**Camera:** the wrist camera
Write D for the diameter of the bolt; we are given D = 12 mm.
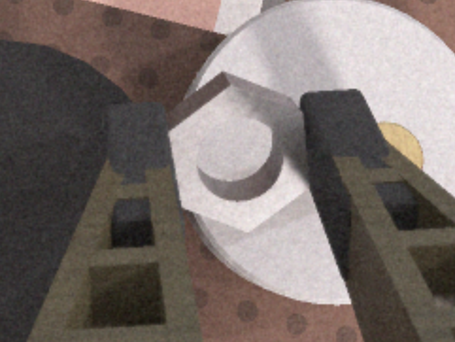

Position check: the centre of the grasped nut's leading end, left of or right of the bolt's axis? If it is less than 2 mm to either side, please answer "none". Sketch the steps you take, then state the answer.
Leading end at (230, 141), bolt at (386, 159)
Gap along the axis ≈ 3.6 mm
Pushed straight on, it lands at (228, 143)
Its miss has a component of 158.3 px left
Scale that way ≈ 6.49 px/mm
Offset = 158.3 / 6.49 = 24.4 mm
Final answer: left
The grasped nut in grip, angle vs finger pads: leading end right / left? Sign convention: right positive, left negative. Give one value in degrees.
0
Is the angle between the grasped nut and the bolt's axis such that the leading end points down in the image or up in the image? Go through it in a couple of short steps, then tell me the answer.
Leading end at (230, 141)
10 mm back along its center line: (239, 159)
If it were straight, that would be at (238, 136)
The difference has a component of 22.6 px down in the image
At about 6.98 px/mm, that's 22.6 / 6.98 = 3.2 mm
Its rear end leans asin(3.2 / 10) = 19° that way, so its leading end points up in the image
Final answer: up
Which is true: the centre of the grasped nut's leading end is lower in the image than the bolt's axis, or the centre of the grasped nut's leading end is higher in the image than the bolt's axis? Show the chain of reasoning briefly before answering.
Leading end at (230, 141), bolt at (386, 159)
Gap along the axis ≈ 3.6 mm
Pushed straight on, it lands at (228, 143)
Its miss has a component of 16.3 px up in the image
Scale that way ≈ 6.48 px/mm
Offset = 16.3 / 6.48 = 2.5 mm
Final answer: higher
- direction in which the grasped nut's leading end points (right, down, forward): [-0.01, -0.27, 0.96]
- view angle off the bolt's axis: 14 degrees
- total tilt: 19 degrees
